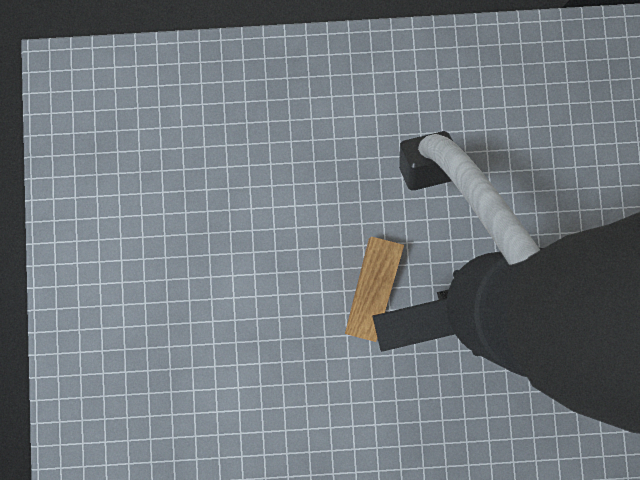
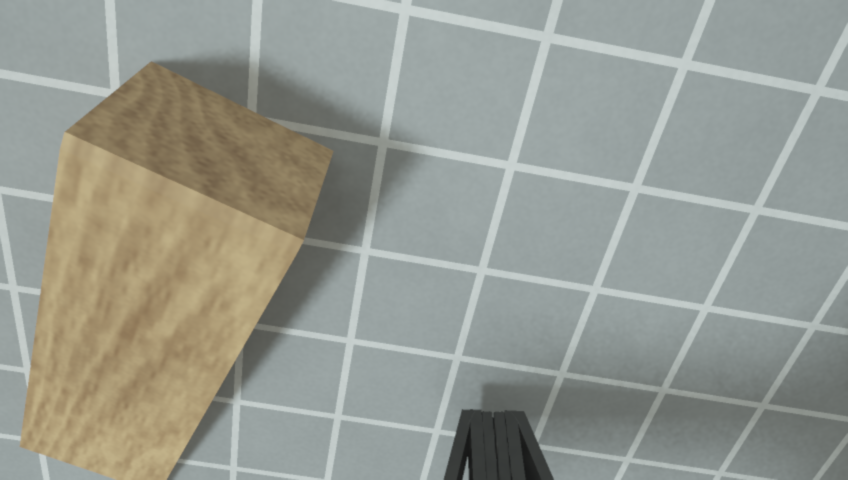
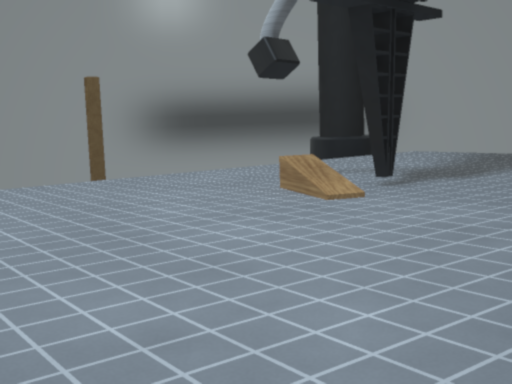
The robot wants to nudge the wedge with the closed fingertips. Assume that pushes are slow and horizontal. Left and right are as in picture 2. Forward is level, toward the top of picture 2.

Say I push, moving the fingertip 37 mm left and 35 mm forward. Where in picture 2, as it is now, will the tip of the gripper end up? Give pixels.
(219, 234)

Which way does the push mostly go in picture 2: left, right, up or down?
left

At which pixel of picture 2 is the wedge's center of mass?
(159, 299)

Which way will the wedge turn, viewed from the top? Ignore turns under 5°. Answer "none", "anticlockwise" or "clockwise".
anticlockwise
